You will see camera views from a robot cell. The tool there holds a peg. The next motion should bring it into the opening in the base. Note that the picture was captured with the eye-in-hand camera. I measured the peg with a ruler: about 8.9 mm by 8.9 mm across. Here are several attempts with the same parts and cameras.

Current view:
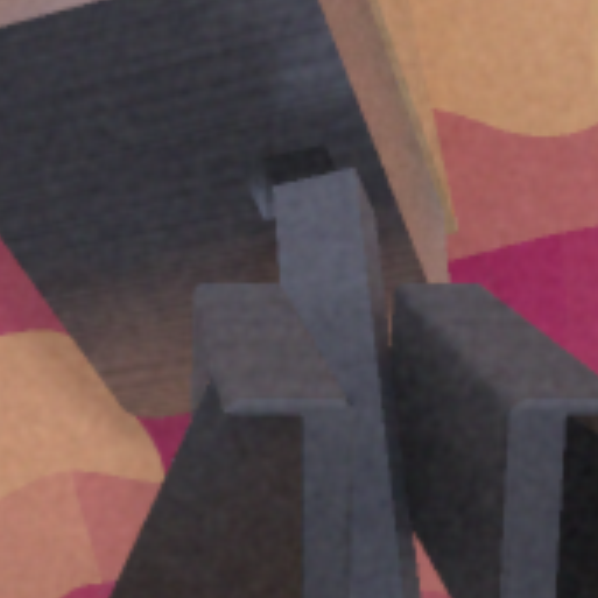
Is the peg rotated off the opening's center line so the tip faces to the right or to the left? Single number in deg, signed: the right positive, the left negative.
-4
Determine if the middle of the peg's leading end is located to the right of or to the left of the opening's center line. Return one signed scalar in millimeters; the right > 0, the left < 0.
3
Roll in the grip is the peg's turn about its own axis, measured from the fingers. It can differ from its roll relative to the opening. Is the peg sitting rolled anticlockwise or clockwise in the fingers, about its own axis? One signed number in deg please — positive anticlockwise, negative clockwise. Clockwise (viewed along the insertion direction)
22
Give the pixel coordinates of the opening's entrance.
(294,183)

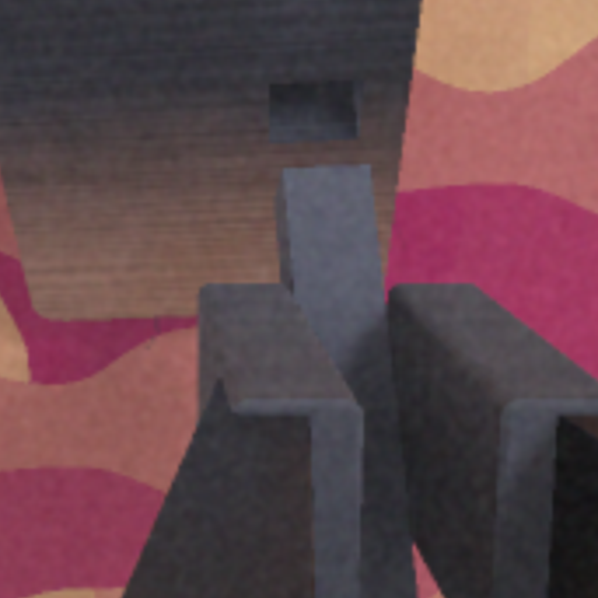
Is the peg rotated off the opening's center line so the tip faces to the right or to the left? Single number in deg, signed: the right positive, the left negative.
0
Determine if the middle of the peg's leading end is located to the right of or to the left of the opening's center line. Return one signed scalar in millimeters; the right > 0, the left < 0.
0
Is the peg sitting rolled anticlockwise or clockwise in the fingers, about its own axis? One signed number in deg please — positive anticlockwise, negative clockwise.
0
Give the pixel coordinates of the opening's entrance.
(315,112)
